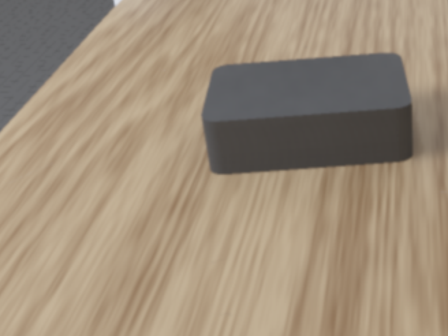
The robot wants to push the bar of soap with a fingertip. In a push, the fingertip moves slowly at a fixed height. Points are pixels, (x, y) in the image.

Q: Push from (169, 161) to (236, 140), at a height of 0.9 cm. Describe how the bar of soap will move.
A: It slides along with almost no turn.
